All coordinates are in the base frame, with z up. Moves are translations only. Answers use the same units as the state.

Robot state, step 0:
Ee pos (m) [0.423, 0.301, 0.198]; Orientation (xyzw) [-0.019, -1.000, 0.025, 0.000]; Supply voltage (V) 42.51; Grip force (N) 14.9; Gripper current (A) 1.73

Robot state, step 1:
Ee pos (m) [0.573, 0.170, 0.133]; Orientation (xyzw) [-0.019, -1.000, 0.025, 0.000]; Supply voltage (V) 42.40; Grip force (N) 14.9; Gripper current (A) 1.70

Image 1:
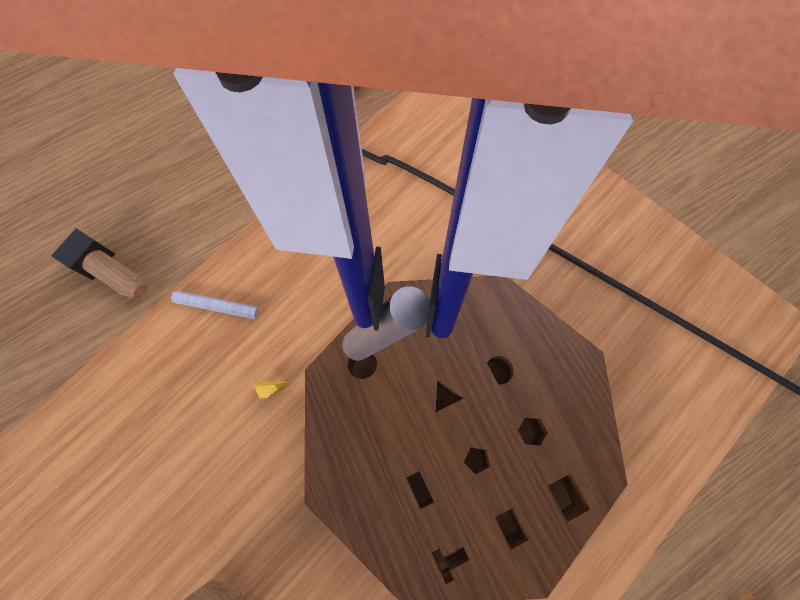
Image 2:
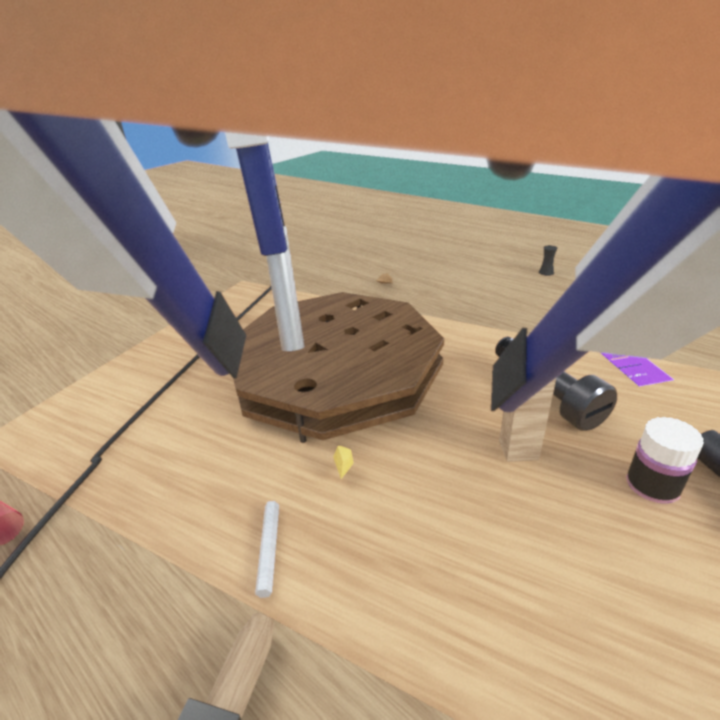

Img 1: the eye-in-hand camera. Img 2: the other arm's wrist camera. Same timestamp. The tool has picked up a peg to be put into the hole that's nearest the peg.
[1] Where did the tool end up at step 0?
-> [0.423, 0.301, 0.198]
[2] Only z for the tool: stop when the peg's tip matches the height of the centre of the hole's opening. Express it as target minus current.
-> [0.000, 0.000, -0.033]
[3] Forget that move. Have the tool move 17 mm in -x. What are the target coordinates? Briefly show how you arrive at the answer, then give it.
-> Now at [0.573, 0.170, 0.133]
Move by [-0.017, 0.000, 0.000]
x: 0.573 - 0.017 = 0.556
y: 0.170 + 0.000 = 0.170
z: 0.133 + 0.000 = 0.133
=> [0.556, 0.170, 0.133]
